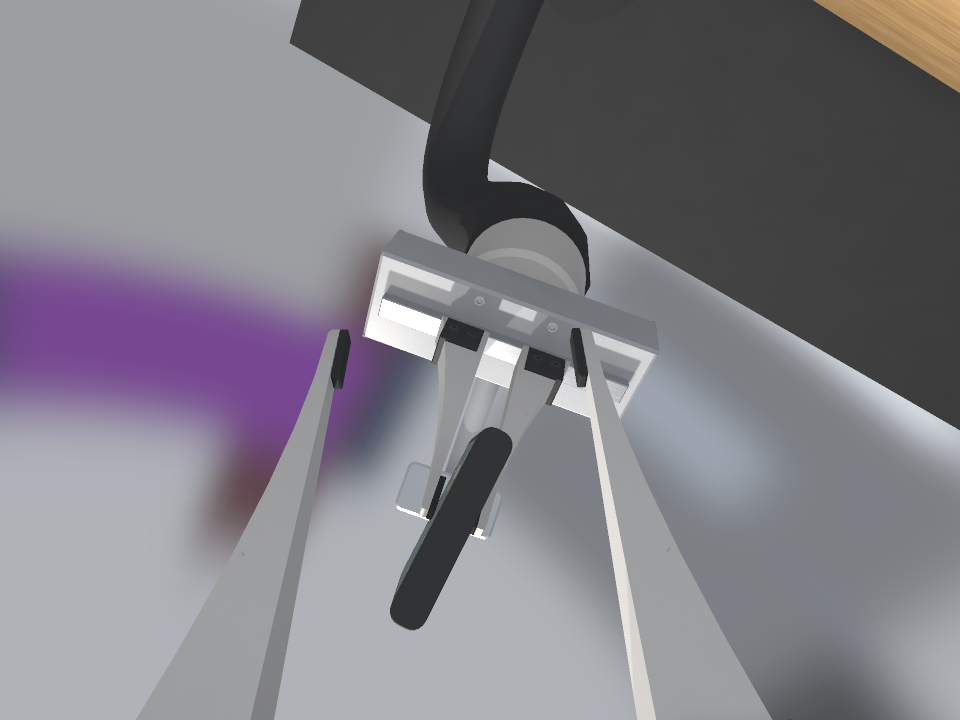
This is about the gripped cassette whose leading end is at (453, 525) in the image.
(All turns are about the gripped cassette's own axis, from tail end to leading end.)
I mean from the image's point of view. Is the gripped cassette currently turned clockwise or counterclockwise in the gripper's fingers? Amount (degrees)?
8° clockwise

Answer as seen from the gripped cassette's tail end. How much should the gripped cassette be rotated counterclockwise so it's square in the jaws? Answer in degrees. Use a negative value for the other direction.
-8
